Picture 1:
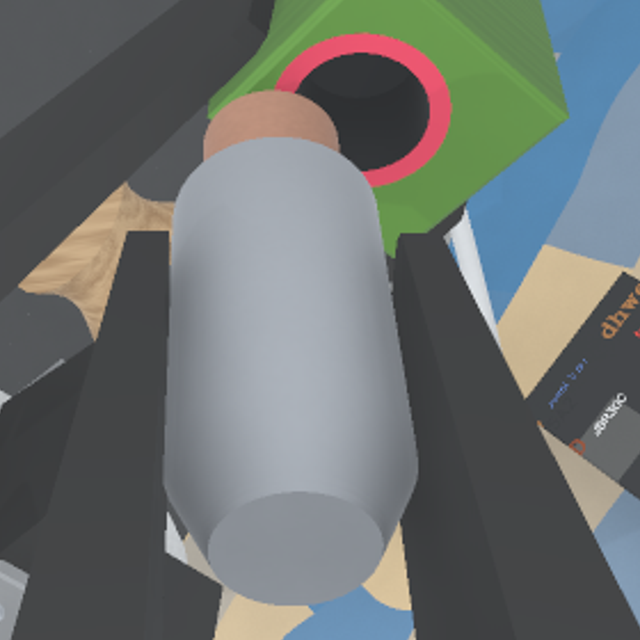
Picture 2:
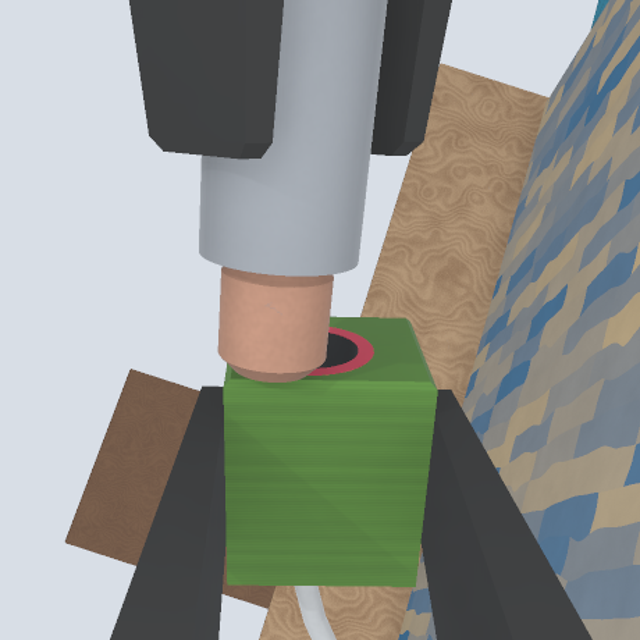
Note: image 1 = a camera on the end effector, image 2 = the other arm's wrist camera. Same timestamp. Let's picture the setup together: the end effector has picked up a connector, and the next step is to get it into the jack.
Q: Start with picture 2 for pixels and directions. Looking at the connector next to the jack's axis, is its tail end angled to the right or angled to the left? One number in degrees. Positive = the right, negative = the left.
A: 3

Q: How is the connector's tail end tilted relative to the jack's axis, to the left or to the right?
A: right

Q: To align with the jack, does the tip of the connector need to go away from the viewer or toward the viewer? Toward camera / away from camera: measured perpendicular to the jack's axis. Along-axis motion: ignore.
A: away

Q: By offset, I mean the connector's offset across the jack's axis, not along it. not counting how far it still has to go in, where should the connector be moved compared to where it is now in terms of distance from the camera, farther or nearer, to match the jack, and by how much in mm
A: farther, 7.8 mm

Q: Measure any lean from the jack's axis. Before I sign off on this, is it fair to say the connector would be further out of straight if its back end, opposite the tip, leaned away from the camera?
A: Yes

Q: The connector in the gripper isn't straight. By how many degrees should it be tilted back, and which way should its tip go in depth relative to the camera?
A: 3°, tip away from the camera

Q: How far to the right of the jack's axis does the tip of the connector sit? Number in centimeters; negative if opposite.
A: -0.46
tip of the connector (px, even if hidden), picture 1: x=270, y=137
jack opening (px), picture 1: x=360, y=113
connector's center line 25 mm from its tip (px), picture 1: x=280, y=301
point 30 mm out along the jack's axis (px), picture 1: x=364, y=315
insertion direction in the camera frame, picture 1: [0.05, -0.63, 0.78]
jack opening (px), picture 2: x=307, y=348
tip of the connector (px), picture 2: x=270, y=368
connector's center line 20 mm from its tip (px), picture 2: x=282, y=202
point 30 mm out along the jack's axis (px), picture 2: x=315, y=105
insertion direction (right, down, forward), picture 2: [-0.02, 0.89, 0.45]
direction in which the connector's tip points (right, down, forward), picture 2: [-0.08, 0.91, 0.41]
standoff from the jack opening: 0.04 cm
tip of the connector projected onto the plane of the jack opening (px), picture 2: x=270, y=371
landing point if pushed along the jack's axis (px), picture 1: x=270, y=135

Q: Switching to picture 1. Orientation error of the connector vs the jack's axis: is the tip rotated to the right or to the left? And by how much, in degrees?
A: left, 4°
